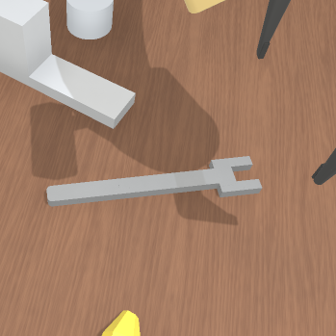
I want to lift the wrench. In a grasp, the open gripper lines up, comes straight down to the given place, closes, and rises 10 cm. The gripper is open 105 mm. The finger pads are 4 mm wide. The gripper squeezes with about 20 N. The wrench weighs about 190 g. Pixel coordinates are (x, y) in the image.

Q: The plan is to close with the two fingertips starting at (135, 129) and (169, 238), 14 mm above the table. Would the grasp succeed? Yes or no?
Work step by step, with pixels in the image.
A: Way in: clear.
Between the pads: nothing. They close 5 mm short of it.
Answer: No
